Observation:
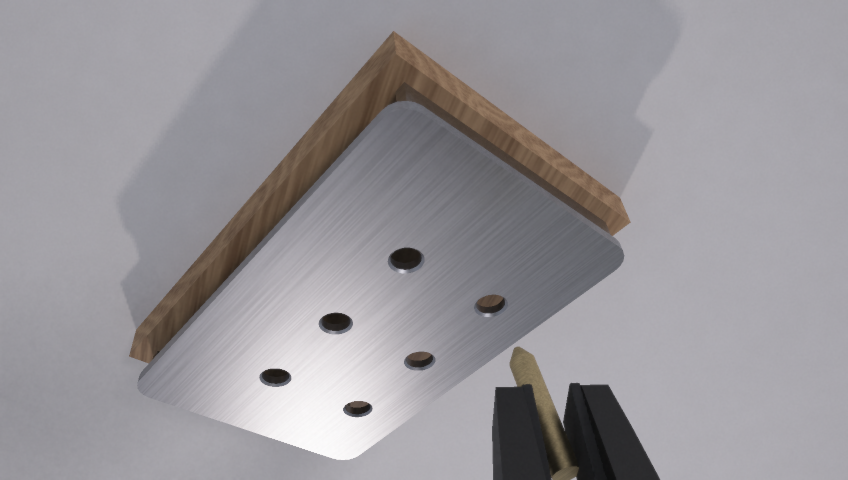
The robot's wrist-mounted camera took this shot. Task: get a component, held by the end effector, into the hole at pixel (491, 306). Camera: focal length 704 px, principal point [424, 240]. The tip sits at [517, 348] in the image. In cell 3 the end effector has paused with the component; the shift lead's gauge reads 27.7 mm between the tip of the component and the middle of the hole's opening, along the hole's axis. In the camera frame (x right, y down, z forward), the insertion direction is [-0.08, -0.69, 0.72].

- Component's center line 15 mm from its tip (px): [540, 408]
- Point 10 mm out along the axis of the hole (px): [497, 336]
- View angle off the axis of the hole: 50°
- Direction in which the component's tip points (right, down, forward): [-0.22, -0.68, 0.70]
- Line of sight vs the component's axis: 56°
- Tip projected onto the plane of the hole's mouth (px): [496, 257]
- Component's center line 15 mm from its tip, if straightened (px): [530, 409]
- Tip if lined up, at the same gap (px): [509, 396]
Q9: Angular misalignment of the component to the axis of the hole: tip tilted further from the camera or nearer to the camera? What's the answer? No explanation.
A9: Nearer
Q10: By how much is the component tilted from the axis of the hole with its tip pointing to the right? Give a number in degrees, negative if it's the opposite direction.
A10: -8
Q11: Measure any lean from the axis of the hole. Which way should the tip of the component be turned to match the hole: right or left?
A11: Right
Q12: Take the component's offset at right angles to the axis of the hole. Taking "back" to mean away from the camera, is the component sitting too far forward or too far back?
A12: too far forward
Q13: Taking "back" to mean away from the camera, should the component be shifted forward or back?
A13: back
